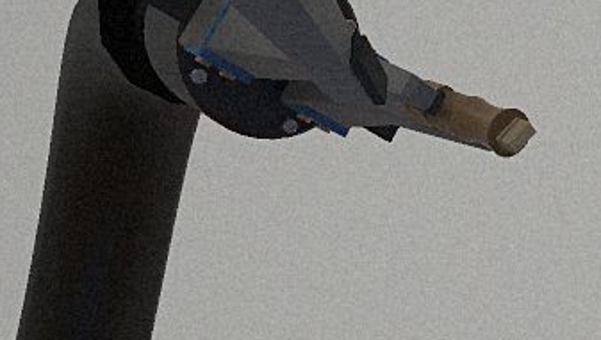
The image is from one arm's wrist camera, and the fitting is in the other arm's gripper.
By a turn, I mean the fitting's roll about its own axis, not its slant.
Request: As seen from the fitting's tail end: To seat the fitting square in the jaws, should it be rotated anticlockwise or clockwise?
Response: Clockwise
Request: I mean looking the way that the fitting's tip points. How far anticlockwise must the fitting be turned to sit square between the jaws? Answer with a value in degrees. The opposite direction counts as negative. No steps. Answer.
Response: -16.4
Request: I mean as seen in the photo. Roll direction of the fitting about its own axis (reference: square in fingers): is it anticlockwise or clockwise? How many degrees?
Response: Clockwise, 16.4°
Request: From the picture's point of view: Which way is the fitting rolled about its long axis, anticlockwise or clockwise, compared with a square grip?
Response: Clockwise
